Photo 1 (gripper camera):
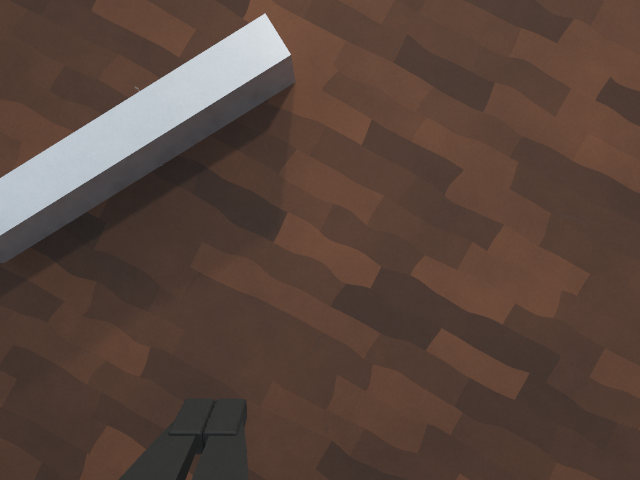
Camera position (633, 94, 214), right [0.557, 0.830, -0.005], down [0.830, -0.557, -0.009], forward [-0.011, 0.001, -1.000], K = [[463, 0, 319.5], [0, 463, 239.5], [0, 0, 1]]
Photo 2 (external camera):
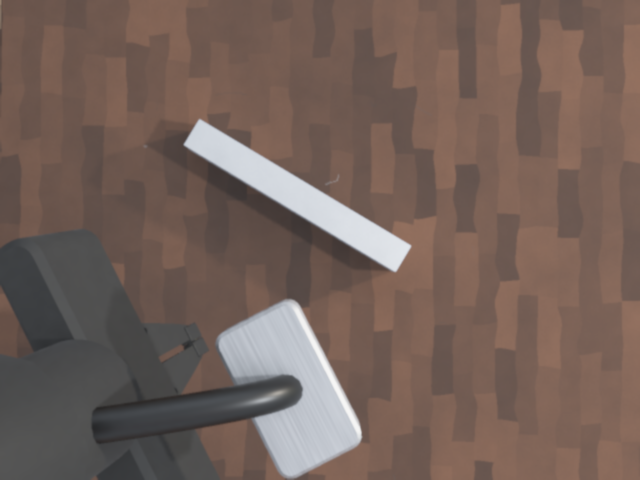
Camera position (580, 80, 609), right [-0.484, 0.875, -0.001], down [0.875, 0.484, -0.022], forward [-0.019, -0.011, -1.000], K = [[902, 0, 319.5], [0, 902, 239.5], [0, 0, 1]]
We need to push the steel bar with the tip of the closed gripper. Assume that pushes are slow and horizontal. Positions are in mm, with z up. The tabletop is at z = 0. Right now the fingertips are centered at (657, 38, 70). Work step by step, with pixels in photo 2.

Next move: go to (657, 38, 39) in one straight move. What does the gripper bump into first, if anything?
Path of the gripper's tip: (197, 338) to (204, 334)
Height above the table: 70 mm to 39 mm
Nothing is in the way.
Answer: Nothing
